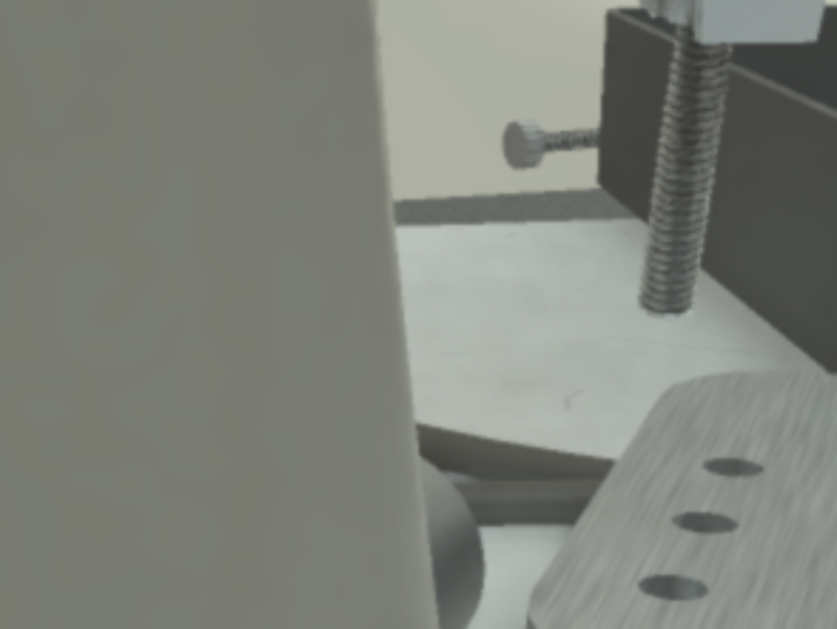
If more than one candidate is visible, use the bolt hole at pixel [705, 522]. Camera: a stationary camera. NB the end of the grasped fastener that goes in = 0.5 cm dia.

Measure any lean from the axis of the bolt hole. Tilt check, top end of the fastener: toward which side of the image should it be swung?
Left
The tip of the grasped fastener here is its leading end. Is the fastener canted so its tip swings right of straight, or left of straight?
Left
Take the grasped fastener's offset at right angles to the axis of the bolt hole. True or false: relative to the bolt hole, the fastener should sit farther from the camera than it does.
True
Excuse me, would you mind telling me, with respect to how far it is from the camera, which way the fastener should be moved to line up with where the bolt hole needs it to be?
Farther from the camera
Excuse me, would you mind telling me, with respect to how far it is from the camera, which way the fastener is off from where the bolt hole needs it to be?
Too near the camera
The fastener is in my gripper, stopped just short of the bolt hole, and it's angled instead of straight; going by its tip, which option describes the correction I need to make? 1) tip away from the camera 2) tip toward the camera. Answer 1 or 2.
2
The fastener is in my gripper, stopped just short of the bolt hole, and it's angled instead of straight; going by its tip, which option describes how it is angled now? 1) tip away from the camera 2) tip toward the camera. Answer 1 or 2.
1
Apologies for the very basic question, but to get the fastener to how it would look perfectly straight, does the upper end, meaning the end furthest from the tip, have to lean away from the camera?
Yes
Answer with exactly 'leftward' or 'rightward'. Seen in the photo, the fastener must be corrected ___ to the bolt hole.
rightward
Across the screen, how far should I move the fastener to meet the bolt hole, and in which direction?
5 mm to the right
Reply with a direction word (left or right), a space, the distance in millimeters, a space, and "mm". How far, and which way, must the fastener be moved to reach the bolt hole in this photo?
right 5 mm
